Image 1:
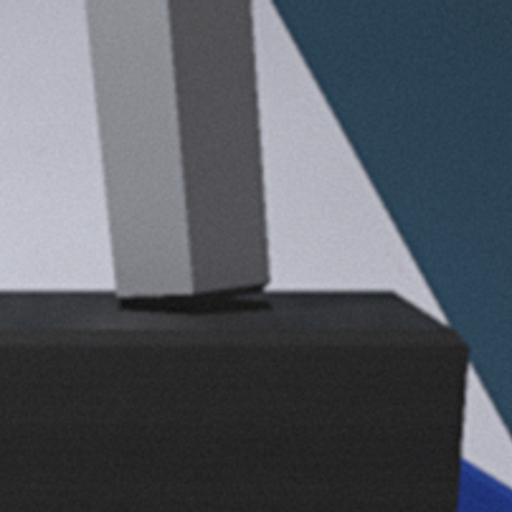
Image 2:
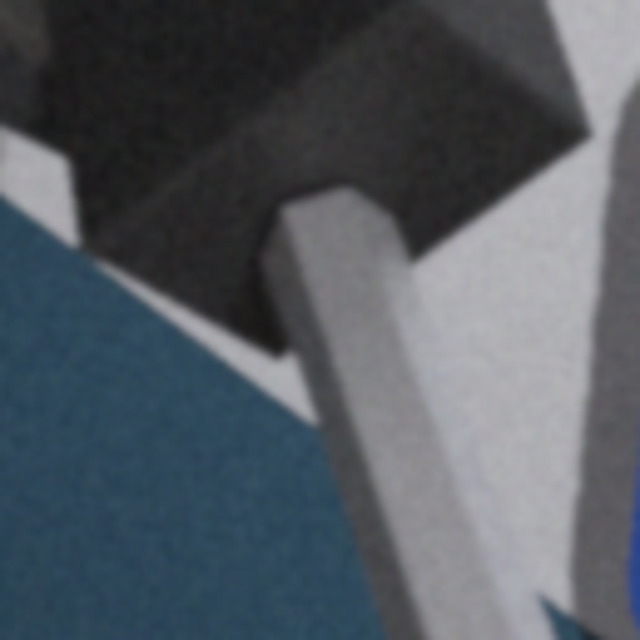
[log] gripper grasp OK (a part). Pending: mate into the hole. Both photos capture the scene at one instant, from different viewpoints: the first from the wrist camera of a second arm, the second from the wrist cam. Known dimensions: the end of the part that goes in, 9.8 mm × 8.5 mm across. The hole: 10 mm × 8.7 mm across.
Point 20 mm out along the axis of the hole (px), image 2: (373, 444)
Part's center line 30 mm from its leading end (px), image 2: (438, 553)
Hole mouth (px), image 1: (194, 305)
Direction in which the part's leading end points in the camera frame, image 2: [-0.26, -0.71, 0.65]
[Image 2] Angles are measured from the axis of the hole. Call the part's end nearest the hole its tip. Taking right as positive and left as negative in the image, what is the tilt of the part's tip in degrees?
-4.7°
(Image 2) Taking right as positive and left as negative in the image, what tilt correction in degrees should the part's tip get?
4.7°
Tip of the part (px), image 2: (324, 231)
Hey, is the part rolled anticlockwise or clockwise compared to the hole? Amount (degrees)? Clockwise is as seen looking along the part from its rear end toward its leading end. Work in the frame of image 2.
Clockwise, 0.7 deg
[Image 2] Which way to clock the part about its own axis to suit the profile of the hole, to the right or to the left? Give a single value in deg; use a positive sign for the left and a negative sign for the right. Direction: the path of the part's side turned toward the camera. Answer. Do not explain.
0.7
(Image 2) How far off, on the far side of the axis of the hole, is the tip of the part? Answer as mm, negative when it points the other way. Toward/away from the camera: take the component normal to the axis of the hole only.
0
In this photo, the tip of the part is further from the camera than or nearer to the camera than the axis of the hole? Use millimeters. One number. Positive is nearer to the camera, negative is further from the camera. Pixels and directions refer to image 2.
0
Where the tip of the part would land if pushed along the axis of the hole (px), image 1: (194, 305)
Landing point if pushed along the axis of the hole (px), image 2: (323, 226)
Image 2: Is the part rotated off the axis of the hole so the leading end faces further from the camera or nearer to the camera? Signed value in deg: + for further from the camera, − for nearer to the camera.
2.5
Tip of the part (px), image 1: (194, 296)
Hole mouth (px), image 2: (322, 226)
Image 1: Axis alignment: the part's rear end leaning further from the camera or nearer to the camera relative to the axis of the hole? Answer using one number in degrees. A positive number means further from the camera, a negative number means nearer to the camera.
0.4
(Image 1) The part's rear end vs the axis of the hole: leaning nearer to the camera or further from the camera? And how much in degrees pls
Further, 0.4 deg
